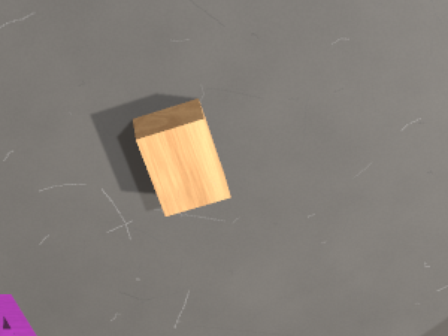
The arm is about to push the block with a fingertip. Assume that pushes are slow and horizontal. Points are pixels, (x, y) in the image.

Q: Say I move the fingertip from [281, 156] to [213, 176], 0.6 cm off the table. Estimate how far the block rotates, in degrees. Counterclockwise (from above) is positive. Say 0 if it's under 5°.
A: -26
